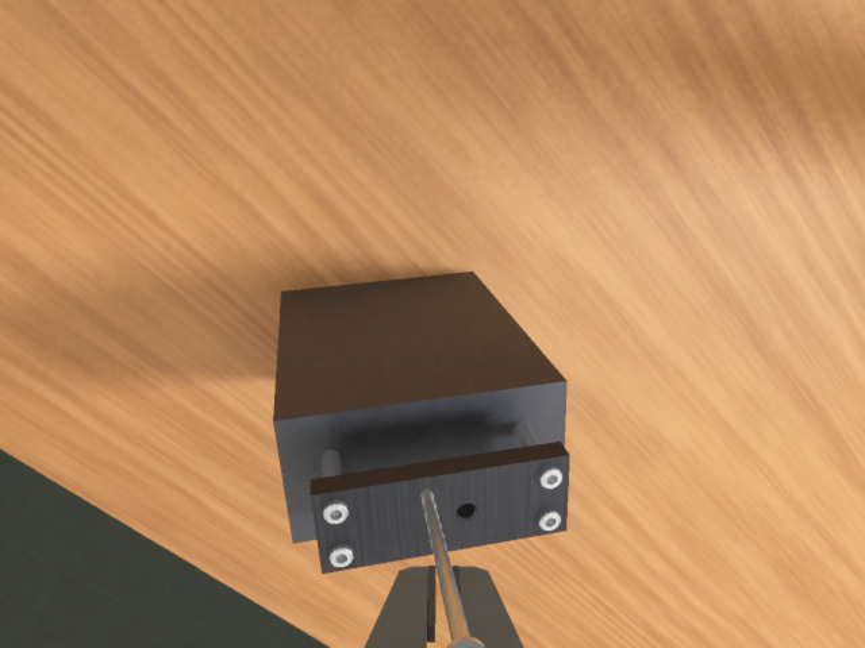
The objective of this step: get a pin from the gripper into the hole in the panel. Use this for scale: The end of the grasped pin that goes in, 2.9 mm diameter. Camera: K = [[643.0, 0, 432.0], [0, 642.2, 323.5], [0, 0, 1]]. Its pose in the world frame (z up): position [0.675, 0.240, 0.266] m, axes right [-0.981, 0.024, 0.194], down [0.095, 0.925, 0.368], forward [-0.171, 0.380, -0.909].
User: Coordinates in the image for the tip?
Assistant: [425, 489]
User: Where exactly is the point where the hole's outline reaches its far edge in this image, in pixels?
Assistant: [468, 518]
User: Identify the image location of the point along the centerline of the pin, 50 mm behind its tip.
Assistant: [450, 593]
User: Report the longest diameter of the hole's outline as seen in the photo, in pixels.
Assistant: 18 px
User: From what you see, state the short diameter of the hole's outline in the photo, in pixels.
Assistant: 14 px
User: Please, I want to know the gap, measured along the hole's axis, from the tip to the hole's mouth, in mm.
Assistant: 3.3 mm
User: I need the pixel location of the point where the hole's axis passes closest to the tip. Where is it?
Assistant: [469, 520]
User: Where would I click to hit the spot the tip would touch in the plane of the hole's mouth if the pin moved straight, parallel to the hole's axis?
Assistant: [423, 481]
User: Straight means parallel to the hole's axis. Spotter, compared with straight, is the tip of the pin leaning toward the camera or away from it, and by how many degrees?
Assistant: Away from the camera, 17°
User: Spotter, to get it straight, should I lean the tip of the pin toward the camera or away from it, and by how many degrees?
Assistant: Toward the camera, 17°
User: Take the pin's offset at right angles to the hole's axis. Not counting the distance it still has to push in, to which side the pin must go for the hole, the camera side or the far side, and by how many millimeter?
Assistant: To the far side, 14.0 mm.
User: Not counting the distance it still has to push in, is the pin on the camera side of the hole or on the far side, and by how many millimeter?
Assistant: On the camera side, 14.0 mm.
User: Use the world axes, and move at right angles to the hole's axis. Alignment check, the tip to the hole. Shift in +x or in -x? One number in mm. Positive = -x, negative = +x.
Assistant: 11.3
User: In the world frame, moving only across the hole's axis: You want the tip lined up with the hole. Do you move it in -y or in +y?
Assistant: +y
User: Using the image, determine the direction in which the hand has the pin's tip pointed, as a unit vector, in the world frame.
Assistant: [-0.09, 0.28, -0.96]
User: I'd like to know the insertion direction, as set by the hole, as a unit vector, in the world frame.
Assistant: [0.00, 0.00, -1.00]
